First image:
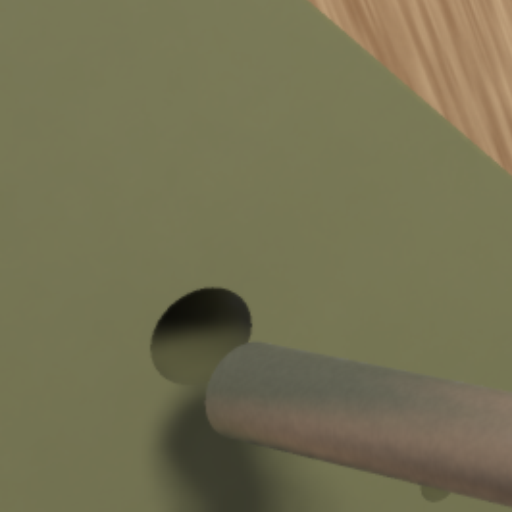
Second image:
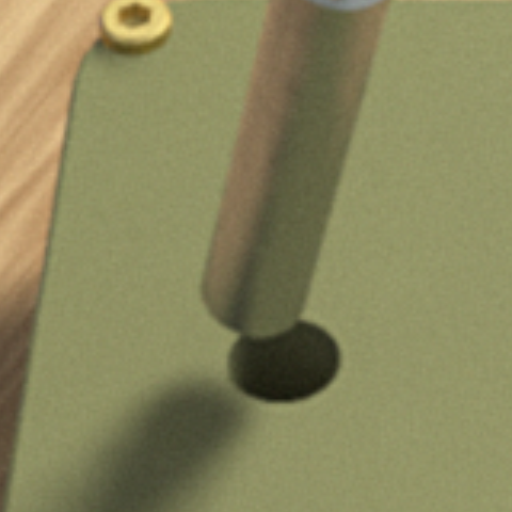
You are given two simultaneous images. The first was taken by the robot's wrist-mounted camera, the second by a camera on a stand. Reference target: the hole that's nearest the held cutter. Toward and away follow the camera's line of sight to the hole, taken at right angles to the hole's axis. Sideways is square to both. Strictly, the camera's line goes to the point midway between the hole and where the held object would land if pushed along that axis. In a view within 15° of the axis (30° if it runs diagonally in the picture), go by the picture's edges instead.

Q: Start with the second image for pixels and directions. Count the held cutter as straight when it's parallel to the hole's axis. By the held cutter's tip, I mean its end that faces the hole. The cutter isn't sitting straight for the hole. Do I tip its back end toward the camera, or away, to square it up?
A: Away

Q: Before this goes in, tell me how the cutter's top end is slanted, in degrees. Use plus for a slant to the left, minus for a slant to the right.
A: -12°

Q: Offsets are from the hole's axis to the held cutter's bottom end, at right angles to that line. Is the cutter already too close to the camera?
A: Yes

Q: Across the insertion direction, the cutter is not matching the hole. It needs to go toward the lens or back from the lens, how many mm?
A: Back from the lens, 1 mm.

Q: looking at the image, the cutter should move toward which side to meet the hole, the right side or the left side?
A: the right side
